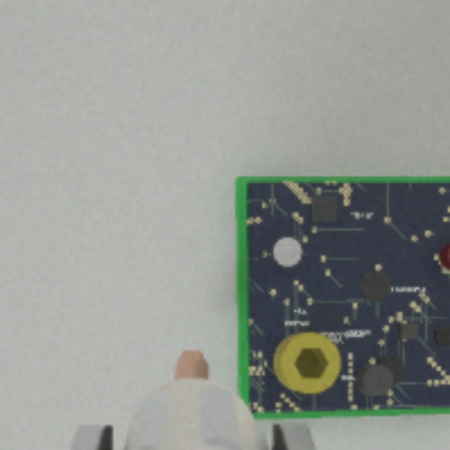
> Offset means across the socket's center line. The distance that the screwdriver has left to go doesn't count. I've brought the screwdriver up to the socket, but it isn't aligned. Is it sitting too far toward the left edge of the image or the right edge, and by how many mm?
The left edge, 29.4 mm

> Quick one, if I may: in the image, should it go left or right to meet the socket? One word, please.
right

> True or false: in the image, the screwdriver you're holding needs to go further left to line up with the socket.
False

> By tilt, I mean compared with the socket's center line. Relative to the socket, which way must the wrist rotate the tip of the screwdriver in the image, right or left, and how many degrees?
Left, 6 degrees

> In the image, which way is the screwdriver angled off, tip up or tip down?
Tip up

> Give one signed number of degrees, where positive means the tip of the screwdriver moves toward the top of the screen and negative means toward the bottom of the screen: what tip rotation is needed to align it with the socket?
-13

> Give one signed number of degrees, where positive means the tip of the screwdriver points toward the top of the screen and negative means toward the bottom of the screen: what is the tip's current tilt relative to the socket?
13
